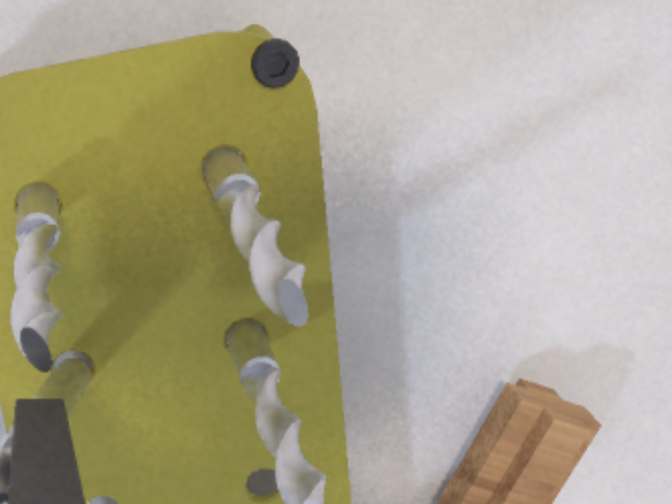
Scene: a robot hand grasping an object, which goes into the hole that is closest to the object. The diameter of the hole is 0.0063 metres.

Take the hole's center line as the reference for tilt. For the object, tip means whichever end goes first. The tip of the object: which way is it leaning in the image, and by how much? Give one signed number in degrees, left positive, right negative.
-14°

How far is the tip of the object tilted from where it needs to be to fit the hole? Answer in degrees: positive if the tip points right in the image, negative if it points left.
+14°

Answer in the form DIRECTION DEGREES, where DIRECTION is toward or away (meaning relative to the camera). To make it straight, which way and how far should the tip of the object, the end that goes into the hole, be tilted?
toward 7

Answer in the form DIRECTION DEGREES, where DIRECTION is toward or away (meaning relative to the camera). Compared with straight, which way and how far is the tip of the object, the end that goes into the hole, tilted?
away 7

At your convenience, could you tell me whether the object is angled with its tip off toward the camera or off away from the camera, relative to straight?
Away
